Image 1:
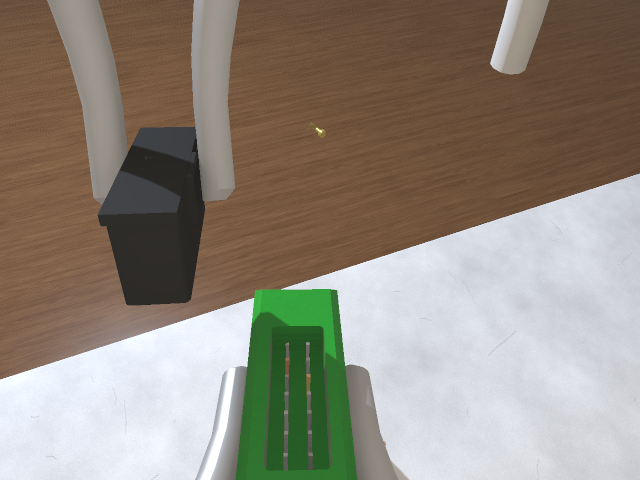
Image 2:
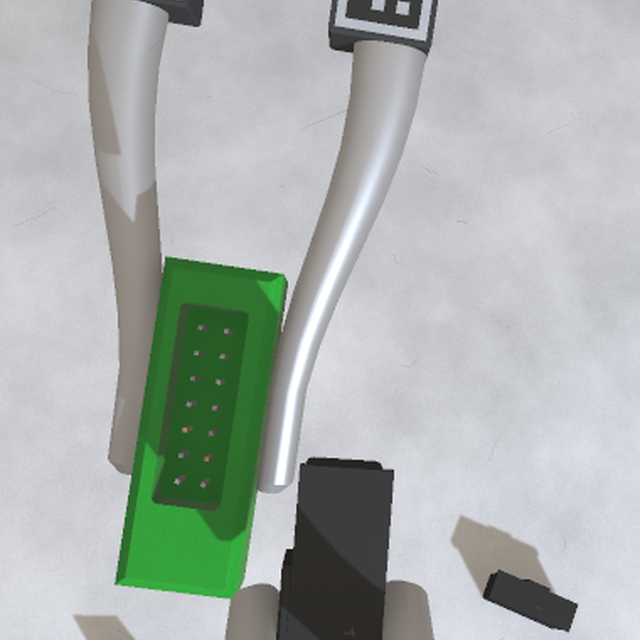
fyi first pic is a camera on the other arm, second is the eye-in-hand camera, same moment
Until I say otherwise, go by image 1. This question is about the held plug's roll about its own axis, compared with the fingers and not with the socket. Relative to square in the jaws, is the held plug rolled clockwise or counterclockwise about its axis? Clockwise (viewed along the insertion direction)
Clockwise
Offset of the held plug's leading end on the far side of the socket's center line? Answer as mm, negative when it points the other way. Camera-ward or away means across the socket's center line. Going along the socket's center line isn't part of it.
23.5
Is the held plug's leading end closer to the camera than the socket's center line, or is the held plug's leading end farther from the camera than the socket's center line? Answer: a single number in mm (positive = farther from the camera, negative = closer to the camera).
23.5
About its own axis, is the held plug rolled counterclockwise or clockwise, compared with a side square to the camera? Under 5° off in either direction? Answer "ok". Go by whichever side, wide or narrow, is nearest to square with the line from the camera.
Clockwise
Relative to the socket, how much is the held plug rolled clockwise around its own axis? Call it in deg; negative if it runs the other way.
-4
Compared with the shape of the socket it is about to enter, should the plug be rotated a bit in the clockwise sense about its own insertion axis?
Yes
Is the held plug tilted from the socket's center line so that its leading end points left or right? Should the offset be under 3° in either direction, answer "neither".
neither
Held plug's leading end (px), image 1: [170, 250]
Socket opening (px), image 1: [297, 387]
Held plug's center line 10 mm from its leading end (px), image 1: [163, 206]
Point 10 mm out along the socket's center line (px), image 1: [297, 349]
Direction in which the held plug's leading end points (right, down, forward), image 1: [-0.02, 0.83, 0.56]
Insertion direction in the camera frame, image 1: [-0.02, 0.83, 0.56]
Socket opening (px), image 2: [200, 406]
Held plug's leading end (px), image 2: [335, 573]
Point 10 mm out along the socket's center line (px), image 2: [189, 409]
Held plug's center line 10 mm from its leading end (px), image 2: [336, 591]
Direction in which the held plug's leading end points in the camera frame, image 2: [-0.07, 0.03, 1.00]
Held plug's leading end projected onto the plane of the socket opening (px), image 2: [335, 548]
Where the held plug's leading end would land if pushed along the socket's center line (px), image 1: [182, 316]
